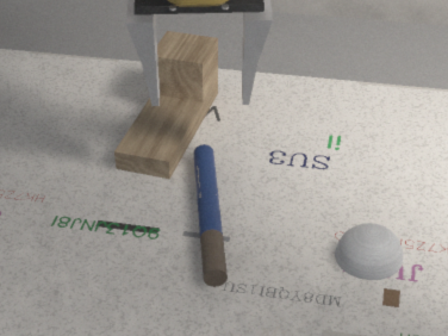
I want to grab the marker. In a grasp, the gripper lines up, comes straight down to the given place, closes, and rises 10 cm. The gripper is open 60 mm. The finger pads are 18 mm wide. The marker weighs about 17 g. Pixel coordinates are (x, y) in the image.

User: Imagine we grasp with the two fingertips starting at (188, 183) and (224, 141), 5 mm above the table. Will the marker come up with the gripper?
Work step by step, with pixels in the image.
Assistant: Way in: a finger hits the marker at (198, 179).
Answer: No.
